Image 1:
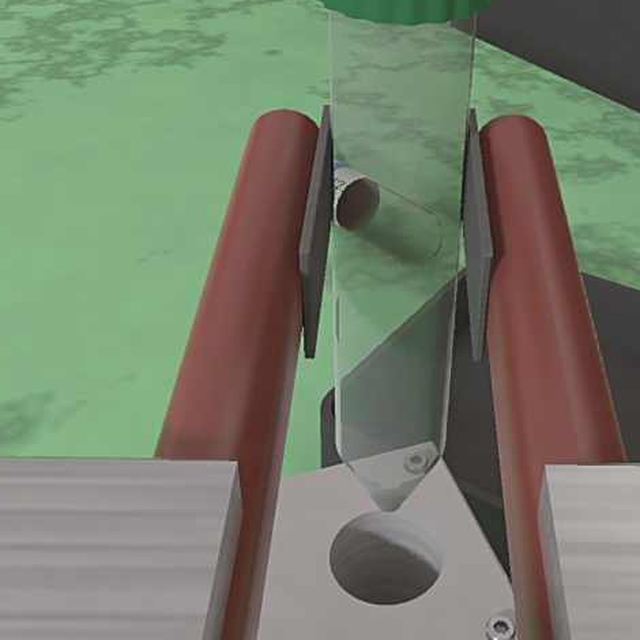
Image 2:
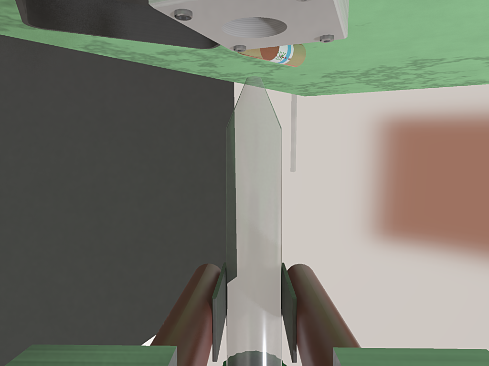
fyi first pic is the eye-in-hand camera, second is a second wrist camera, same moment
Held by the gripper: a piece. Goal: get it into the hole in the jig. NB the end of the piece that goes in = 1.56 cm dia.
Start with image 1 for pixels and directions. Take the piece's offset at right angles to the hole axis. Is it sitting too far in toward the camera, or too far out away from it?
Too far in toward the camera
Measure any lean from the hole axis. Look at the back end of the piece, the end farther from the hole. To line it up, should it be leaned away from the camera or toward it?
Away
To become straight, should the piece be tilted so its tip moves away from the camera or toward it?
It should be tilted so its tip moves toward the camera.
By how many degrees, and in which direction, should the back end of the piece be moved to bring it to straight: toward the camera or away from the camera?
8°, away from the camera
